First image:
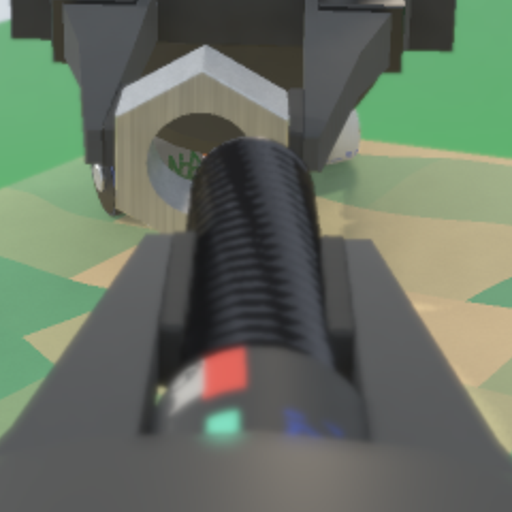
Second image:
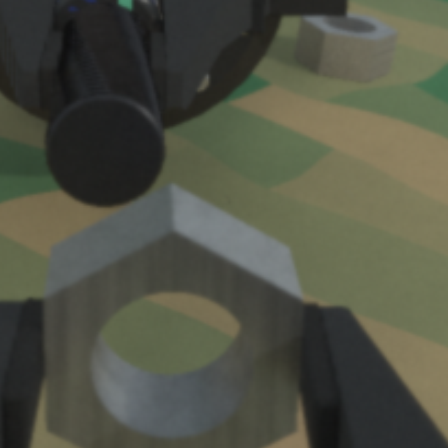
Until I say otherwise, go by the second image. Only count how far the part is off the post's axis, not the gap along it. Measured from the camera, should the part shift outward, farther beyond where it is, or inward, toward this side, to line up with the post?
Inward

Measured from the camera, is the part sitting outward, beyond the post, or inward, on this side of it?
Outward

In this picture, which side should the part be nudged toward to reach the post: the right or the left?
It should be nudged toward the left.
